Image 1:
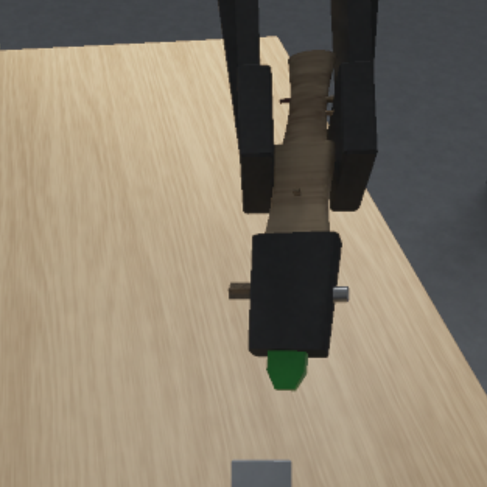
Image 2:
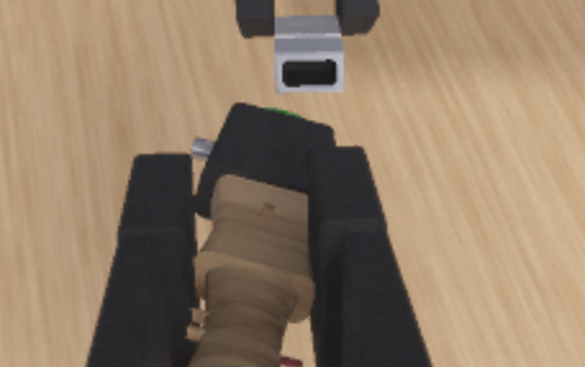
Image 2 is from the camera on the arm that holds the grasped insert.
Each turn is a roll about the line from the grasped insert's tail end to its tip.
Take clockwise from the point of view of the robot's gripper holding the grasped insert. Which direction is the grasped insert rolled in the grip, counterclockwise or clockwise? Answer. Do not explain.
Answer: clockwise

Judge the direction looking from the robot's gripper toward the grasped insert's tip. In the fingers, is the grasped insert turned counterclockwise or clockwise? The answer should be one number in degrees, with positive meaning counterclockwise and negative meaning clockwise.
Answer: -15.6

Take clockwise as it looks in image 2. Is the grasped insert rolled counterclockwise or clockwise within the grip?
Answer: clockwise

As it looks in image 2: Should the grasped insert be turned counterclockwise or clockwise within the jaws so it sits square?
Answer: counterclockwise
